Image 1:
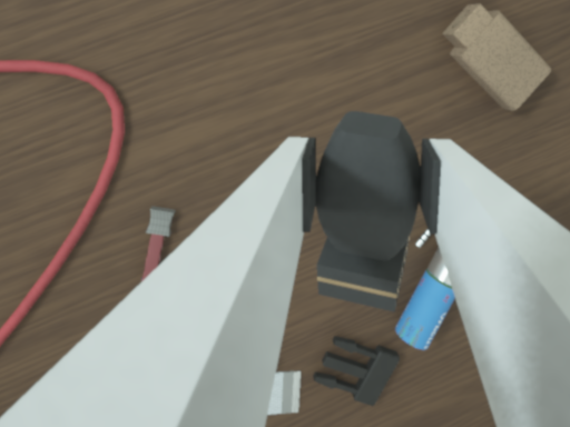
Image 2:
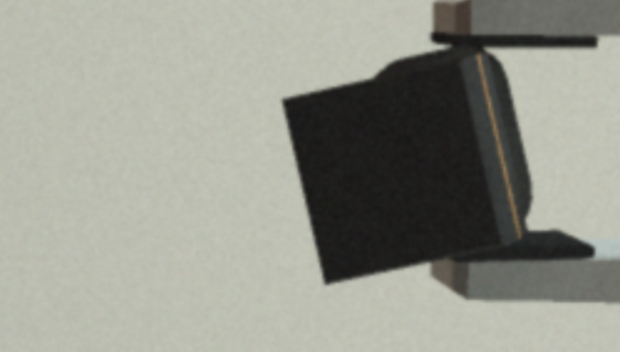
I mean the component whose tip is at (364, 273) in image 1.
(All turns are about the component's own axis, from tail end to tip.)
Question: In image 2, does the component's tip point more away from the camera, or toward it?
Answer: toward

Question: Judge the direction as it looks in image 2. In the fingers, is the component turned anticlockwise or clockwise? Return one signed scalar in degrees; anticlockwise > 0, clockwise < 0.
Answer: +14

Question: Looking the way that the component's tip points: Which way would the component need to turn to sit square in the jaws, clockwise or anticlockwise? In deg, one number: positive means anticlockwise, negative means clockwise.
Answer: +14

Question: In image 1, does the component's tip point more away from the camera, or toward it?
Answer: away
